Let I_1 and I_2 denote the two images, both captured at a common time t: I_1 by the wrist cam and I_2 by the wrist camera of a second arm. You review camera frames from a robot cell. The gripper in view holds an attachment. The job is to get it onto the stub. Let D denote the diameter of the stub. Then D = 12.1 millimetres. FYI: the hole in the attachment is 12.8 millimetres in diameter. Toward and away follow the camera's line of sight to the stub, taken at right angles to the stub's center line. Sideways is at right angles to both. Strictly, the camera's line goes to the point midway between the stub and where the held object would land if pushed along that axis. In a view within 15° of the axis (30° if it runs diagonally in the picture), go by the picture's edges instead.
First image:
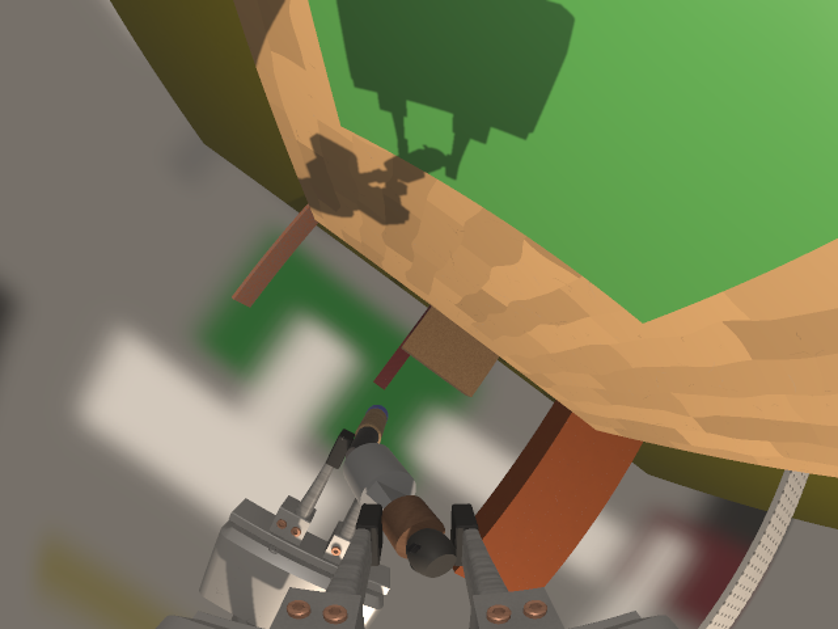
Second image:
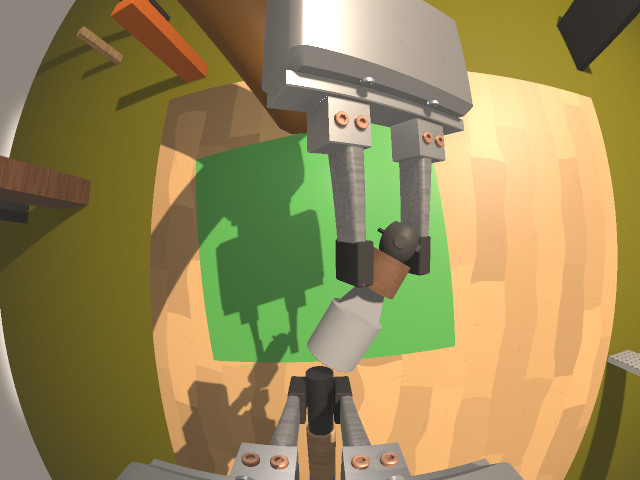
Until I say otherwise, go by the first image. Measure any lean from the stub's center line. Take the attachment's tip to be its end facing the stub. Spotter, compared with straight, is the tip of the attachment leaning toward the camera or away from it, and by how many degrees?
Toward the camera, 3°
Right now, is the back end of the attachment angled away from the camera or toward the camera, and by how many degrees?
Away from the camera, 3 degrees
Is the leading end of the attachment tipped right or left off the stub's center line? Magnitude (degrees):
left, 30°
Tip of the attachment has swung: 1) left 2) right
1
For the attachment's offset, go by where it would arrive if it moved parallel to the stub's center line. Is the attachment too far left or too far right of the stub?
right
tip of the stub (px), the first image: (358, 458)
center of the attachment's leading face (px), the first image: (368, 465)
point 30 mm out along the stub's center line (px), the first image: (346, 485)
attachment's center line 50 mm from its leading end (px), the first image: (422, 541)
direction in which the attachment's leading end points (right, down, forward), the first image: [-0.46, -0.19, 0.87]
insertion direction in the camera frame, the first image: [-0.01, 0.03, 1.00]
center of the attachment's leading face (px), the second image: (330, 355)
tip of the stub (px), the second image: (319, 372)
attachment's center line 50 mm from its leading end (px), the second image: (392, 254)
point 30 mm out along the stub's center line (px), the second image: (317, 309)
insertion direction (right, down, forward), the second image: [0.02, 1.00, 0.09]
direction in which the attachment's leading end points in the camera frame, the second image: [-0.49, 0.87, 0.07]
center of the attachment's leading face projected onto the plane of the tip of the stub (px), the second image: (330, 369)
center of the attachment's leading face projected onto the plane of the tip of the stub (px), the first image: (370, 459)
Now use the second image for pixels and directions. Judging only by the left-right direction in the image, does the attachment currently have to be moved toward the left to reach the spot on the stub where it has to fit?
Yes
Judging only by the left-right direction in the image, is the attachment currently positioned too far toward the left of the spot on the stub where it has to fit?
No
